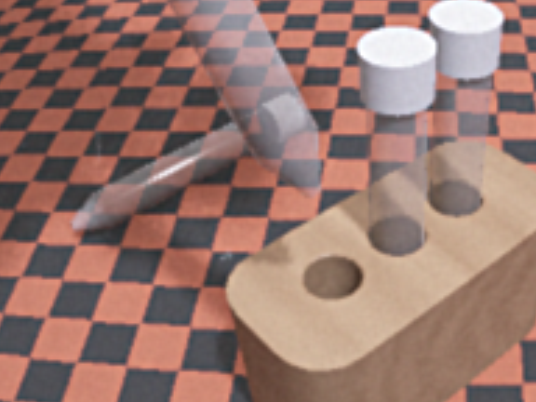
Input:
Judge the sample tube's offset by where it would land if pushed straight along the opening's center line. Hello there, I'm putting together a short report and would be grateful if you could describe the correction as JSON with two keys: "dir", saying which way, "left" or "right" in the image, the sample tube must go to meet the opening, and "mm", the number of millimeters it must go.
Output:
{"dir": "right", "mm": 2.2}
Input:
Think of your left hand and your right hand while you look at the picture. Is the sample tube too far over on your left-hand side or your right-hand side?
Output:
It's too far over on the left-hand side.
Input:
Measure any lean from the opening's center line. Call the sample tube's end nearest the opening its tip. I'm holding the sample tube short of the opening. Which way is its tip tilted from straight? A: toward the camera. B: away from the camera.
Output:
A
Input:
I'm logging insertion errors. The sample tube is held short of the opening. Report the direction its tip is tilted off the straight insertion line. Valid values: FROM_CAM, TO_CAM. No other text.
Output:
TO_CAM
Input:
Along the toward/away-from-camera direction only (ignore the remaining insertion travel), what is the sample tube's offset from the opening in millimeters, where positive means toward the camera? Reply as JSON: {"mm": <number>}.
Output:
{"mm": 7.6}
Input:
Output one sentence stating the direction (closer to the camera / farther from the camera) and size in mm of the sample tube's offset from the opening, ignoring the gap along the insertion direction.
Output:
The sample tube is 7.6 mm closer to the camera.
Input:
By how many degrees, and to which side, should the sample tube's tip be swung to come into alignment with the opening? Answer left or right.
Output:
21 degrees, left
